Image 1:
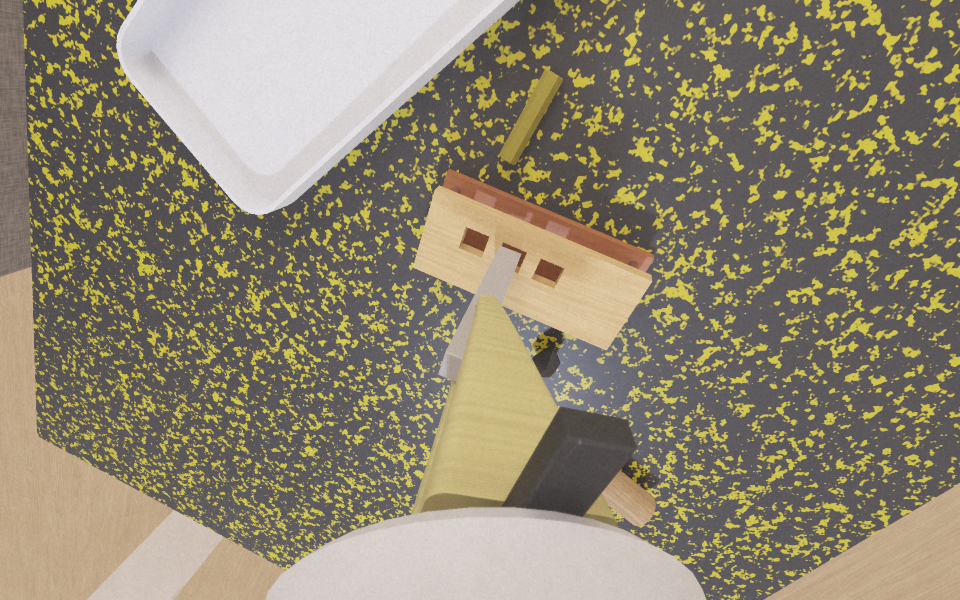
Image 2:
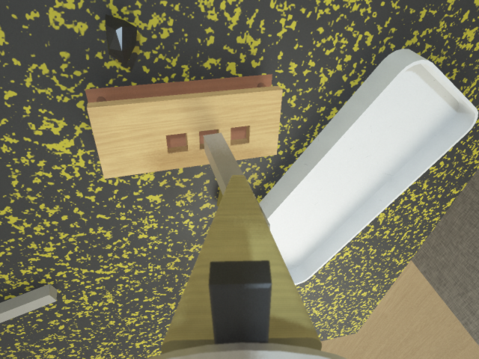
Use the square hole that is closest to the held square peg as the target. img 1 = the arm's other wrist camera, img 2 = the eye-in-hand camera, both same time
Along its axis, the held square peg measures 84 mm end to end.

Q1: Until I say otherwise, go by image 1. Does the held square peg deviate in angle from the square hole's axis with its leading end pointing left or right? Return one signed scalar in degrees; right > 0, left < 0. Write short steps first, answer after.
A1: Leading end at (507, 258)
50 mm back along its center line: (482, 314)
If it were straight, that would be at (482, 314)
The difference has a component of 0.0 px left
At about 2.59 px/mm, that's 0.0 / 2.59 = 0.0 mm
Its tail end leans asin(0.0 / 50) = 0° that way
So: 0
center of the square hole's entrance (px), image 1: (510, 258)
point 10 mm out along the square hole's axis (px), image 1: (506, 267)
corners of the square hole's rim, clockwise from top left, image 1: (503, 243), (526, 252), (517, 273), (495, 263)
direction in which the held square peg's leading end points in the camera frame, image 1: [0.24, -0.50, 0.83]
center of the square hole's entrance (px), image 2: (209, 139)
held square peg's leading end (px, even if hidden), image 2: (212, 141)
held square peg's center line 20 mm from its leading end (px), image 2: (220, 158)
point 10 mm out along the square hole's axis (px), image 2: (213, 147)
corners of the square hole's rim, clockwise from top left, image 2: (199, 131), (219, 129), (219, 147), (200, 149)
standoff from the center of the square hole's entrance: 2.5 mm
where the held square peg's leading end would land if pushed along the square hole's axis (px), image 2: (211, 139)
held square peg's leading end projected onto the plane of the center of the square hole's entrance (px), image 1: (508, 256)
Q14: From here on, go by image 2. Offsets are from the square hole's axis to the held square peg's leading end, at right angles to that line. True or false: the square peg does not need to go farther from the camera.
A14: True
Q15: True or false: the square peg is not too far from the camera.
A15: False
